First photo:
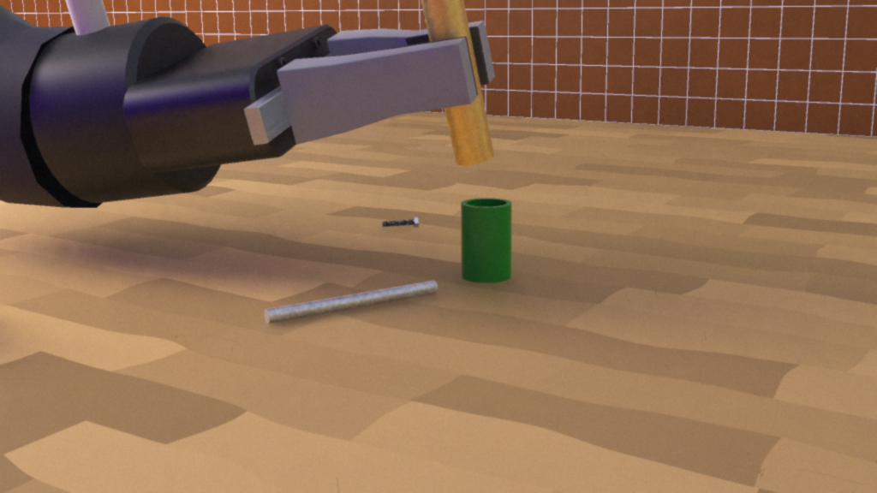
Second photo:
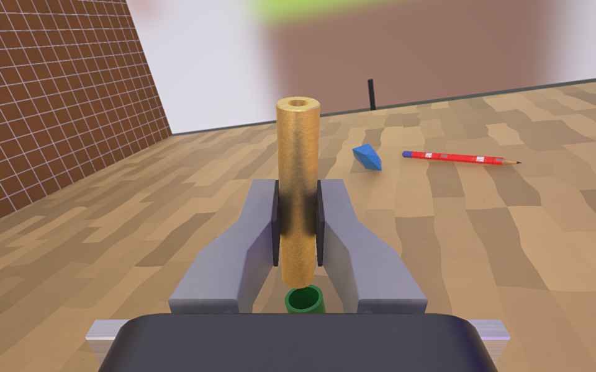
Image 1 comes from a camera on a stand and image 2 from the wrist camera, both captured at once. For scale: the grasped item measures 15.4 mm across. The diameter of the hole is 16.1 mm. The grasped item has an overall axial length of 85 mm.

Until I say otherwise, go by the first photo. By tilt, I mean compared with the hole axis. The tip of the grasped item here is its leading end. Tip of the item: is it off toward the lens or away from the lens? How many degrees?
Away from the lens, 8°

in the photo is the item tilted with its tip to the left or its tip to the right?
right

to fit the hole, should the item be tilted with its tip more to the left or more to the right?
left
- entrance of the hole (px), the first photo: (486, 202)
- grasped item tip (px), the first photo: (474, 158)
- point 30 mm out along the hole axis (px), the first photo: (486, 126)
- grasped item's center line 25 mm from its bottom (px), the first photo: (462, 97)
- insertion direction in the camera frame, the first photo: [0.01, 0.97, 0.23]
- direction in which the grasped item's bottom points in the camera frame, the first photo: [0.21, 0.91, 0.36]
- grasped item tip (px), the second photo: (298, 276)
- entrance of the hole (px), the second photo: (303, 297)
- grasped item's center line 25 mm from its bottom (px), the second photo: (298, 236)
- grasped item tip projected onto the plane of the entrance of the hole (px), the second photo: (304, 303)
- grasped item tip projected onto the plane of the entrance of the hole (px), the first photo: (475, 202)

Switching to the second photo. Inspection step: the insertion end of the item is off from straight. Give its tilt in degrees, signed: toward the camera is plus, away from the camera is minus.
-10°

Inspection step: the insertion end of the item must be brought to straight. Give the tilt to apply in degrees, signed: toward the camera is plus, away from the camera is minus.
10°
